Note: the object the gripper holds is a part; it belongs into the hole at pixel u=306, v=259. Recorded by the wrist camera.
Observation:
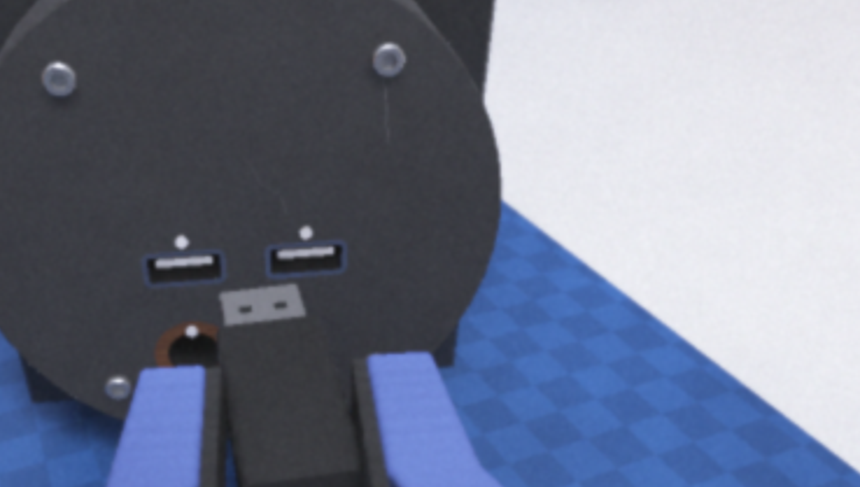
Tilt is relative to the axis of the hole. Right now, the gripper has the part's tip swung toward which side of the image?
Left
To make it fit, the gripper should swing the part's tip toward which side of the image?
Right
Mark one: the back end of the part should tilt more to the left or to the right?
left
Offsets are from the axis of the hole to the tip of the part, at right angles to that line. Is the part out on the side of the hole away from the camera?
No
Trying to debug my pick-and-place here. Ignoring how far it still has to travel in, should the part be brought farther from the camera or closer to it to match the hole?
Farther
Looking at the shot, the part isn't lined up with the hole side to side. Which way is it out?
Left
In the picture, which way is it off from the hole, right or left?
left
